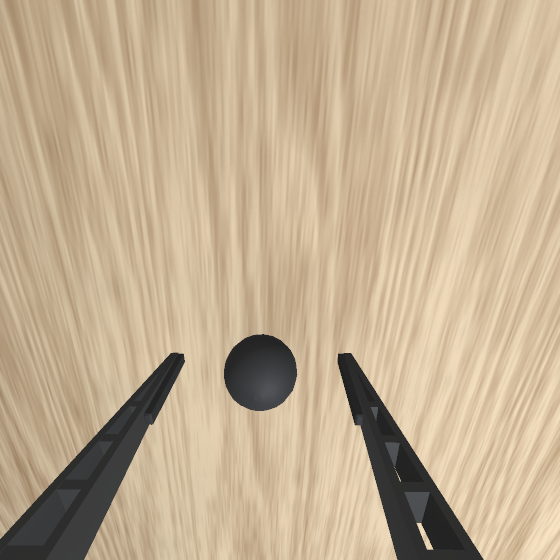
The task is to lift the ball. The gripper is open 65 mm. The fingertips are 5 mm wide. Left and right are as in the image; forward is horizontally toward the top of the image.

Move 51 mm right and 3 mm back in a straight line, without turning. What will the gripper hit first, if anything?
The ball
